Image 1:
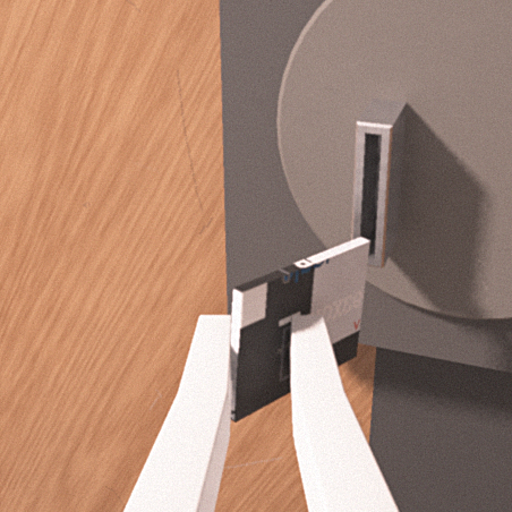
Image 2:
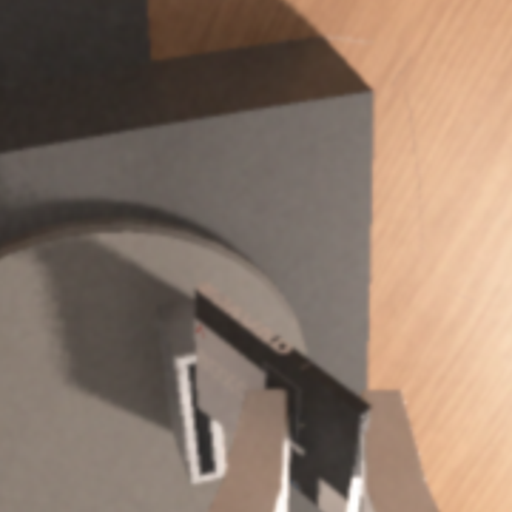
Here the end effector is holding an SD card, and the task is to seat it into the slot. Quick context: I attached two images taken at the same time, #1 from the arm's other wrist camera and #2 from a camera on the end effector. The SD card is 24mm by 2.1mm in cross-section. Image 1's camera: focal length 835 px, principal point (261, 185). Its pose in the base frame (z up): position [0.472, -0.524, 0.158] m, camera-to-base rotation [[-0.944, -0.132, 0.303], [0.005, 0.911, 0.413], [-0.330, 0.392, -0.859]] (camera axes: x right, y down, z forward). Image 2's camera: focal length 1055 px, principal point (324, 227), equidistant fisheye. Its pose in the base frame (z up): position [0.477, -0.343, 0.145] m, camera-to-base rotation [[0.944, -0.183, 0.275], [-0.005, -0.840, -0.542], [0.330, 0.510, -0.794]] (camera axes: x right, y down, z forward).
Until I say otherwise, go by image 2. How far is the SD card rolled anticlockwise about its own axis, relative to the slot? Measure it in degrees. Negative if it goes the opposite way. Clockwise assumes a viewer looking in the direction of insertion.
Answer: -1
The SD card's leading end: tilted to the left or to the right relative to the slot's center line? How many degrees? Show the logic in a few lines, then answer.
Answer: Leading end at (200, 345)
30 mm back along its center line: (347, 463)
If it were straight, that would be at (258, 488)
The difference has a component of 94.4 px to the right
At about 7.75 px/mm, that's 94.4 / 7.75 = 12.2 mm
Its tail end leans asin(12.2 / 30) = 24° that way, so its leading end points to the left
Answer: left, 24°
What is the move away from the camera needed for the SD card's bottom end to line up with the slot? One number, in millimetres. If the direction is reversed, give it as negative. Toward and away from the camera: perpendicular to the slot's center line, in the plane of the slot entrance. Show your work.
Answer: Image 2: leading end at (200, 345), slot at (202, 421)
Image 1: leading end at (359, 297), slot at (369, 198)
Let g be the gap along the axis, d the offset away from image 2's camera, and s the offset to the right in image 2
s ≈ 3.9 mm
In image 2 it looks -10.4 mm out along the axis: 0.69 g + 0.72 d - 0.01 s = -10.4
In image 1 it looks 17.3 mm out along the axis: 0.46 g - 0.74 d + 0.5 s = 17.3
Solving: g = 4.0 mm, d = -18.2 mm
Answer: 18.2
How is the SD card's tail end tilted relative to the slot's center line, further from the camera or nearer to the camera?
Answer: further
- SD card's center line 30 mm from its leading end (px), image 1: (242, 353)
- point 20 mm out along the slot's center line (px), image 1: (342, 248)
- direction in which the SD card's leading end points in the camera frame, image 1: [0.71, -0.21, 0.68]
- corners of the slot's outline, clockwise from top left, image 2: (186, 364), (205, 360), (216, 472), (199, 476)
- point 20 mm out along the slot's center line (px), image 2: (235, 508)
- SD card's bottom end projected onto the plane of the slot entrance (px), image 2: (193, 329)
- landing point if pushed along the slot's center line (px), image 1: (364, 287)
